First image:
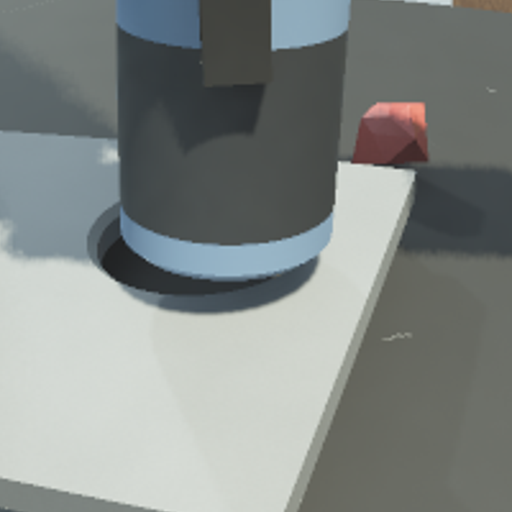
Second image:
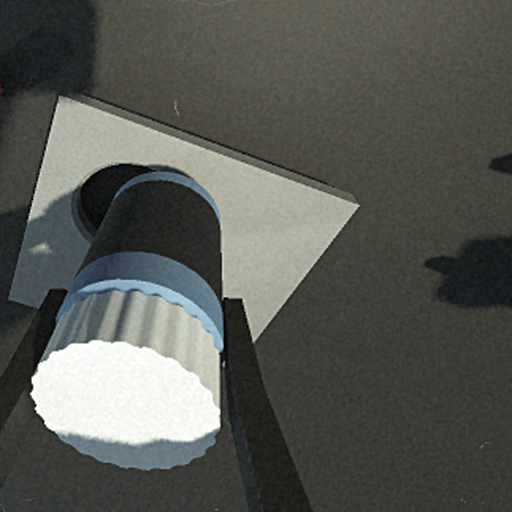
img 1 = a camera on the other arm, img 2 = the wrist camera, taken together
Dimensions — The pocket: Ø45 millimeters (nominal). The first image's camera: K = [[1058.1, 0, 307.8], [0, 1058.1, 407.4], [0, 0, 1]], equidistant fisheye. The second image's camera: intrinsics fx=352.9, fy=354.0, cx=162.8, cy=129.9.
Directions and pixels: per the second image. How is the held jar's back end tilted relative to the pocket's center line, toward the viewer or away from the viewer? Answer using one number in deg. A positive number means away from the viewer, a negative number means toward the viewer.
-3

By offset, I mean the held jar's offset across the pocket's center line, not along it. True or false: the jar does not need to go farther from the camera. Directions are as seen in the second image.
False

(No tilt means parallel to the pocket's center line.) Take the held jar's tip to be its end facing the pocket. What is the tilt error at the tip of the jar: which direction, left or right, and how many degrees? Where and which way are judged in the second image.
Right, 4°

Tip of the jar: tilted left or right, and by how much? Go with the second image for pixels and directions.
Right by 4°
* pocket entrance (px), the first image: x=201, y=231
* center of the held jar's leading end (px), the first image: x=226, y=234
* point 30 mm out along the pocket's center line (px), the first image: x=192, y=101
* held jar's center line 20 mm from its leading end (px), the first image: x=228, y=139
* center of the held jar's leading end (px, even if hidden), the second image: x=165, y=217
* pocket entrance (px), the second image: x=130, y=214
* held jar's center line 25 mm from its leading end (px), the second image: x=154, y=264
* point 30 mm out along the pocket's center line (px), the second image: x=115, y=272
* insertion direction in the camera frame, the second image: [0.07, -0.42, 0.90]
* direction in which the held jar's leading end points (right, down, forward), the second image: [0.13, -0.36, 0.92]
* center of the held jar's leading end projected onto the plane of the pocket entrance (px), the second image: x=166, y=205
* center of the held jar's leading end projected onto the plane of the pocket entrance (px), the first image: x=228, y=267

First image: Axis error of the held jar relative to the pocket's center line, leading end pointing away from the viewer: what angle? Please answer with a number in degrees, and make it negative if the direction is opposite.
-3

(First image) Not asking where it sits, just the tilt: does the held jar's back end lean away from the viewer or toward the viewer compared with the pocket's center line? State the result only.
away
